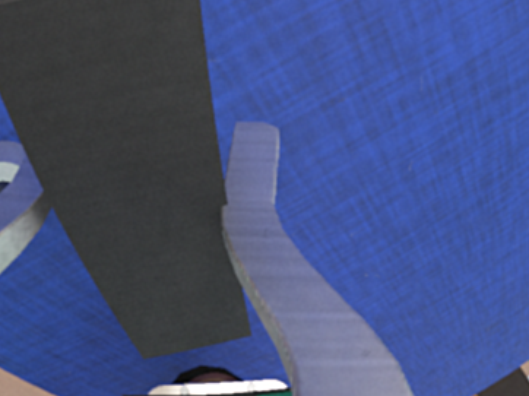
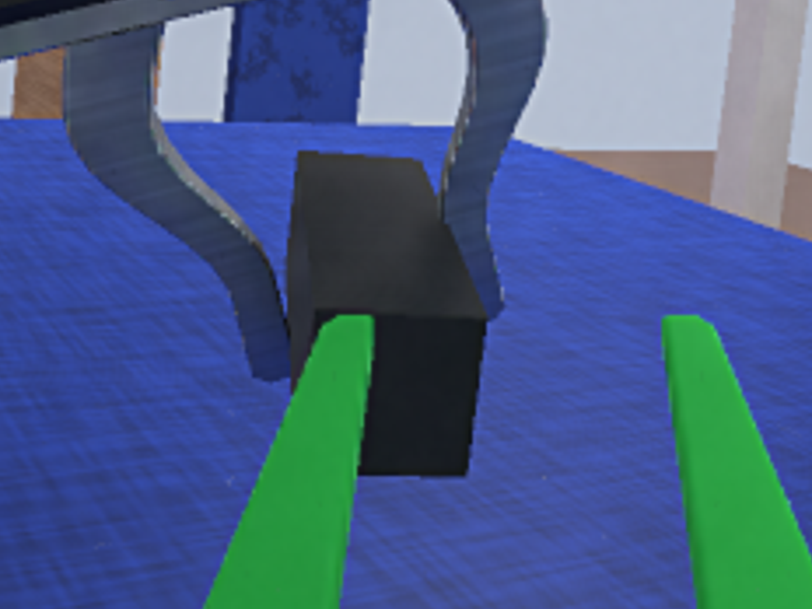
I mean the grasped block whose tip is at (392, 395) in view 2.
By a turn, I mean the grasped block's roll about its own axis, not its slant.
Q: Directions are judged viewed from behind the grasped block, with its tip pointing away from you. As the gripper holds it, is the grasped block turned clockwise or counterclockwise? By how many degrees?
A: 20° counterclockwise
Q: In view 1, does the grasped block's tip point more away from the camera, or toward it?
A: Away
